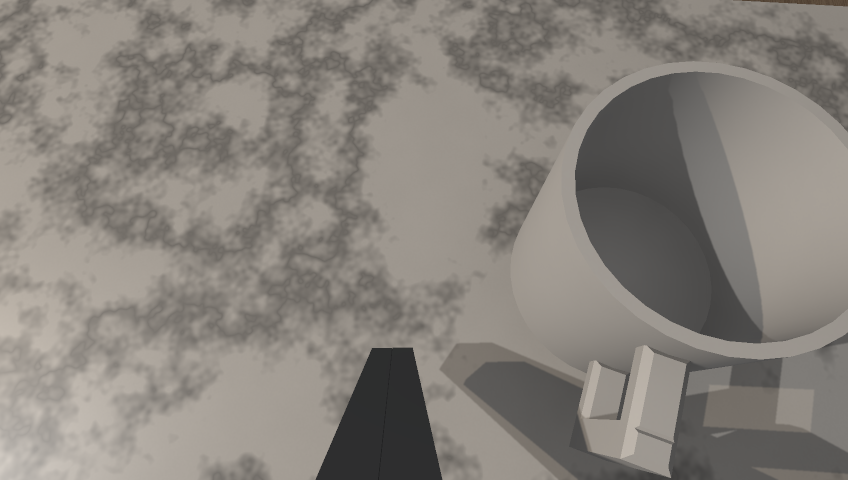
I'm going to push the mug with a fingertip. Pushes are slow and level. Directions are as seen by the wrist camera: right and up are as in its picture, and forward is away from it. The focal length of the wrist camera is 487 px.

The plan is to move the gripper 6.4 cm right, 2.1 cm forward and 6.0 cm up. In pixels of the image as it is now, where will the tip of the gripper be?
[568, 185]

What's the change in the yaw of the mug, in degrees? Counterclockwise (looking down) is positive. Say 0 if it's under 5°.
-29

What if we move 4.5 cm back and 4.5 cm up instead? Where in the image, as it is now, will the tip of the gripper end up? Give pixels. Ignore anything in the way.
[381, 214]

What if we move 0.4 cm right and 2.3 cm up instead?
[404, 289]
